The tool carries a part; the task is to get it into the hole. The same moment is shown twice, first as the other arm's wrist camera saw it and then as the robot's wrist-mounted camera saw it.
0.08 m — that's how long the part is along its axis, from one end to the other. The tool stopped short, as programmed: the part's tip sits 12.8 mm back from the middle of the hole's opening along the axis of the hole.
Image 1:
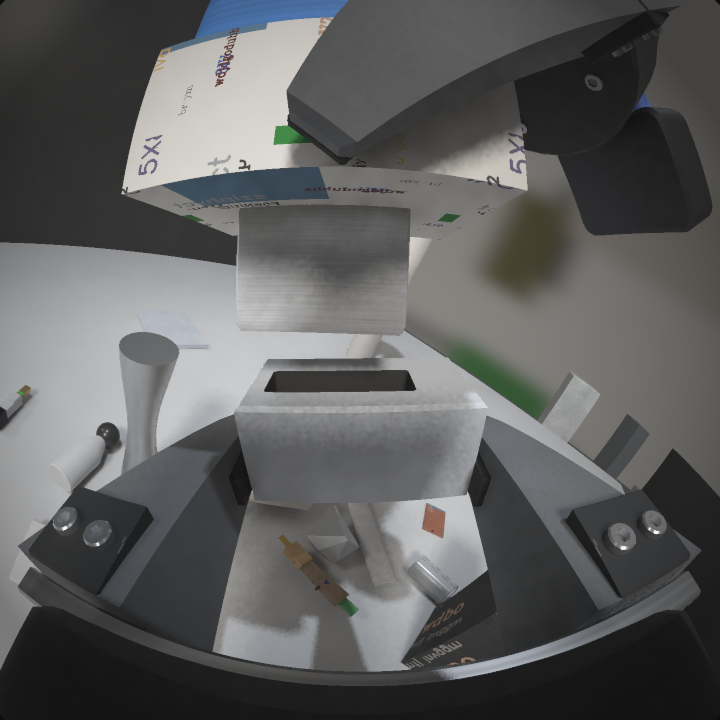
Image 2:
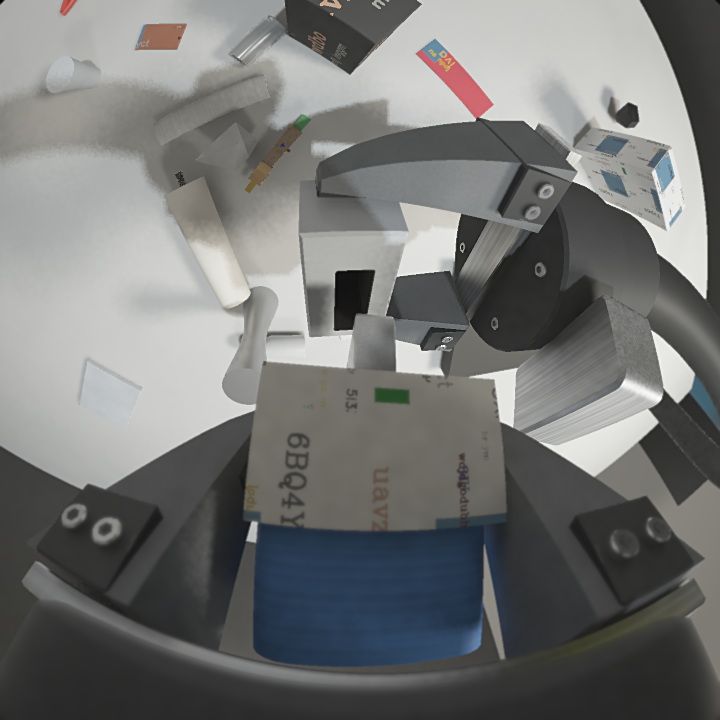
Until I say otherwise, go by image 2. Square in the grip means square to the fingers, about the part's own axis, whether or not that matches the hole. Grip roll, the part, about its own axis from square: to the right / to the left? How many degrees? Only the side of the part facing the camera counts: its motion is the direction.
Right, 8 deg

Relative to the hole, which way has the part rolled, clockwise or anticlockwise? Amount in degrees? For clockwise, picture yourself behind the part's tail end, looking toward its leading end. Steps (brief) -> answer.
Across its leading end, its midline runs from (351, 342) to (383, 345)
Matched to the hole, that would run from (350, 342) to (383, 344)
So it's rolled about 2° clockwise
Answer: Clockwise, 2 deg

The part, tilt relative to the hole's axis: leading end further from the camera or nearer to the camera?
Further

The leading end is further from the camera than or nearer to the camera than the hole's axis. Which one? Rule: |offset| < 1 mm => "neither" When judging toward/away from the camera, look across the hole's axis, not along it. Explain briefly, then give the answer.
Image 2: leading end at (367, 343), hole at (352, 303)
Image 1: leading end at (321, 329), hole at (340, 380)
Let g be the gap along the axis, d the offset away from image 2's camera, and s the offset to the right in image 2
s ≈ 3.1 mm
In image 2 it looks 12.7 mm out along the axis: 0.82 g + 0.58 d - 0.01 s = 12.7
In image 1 it looks -3.5 mm across the axis (right is positive): -0.99 d + 0.12 s = -3.5
Solving: g = 12.8 mm, d = 3.9 mm
Answer: Further

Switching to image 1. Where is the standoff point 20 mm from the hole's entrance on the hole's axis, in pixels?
(338, 290)

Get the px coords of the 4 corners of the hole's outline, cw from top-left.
(274, 371), (407, 369), (417, 390), (262, 392)

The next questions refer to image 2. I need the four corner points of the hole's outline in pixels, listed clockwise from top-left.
(335, 270), (375, 269), (364, 329), (333, 331)

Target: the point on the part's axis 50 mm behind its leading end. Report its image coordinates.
(363, 514)

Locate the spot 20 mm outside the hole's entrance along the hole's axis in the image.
(359, 361)

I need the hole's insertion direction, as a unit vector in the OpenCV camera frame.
[-0.11, -0.90, 0.42]

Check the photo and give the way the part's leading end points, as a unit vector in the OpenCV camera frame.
[0.03, -0.88, 0.47]

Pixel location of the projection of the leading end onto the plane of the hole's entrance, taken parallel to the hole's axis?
(362, 309)

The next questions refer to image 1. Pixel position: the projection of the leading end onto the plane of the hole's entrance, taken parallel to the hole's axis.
(323, 388)

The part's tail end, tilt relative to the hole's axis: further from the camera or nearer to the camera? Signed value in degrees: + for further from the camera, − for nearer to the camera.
8
